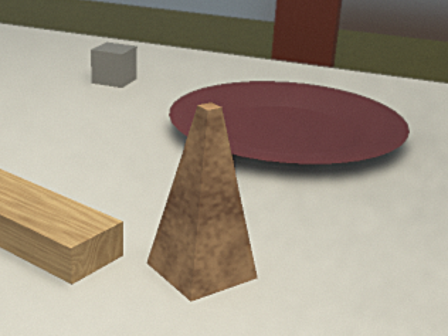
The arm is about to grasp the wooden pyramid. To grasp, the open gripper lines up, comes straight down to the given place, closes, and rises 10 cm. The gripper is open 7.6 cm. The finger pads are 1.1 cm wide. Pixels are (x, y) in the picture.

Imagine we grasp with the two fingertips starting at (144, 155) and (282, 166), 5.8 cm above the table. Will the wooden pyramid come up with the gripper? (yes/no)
no
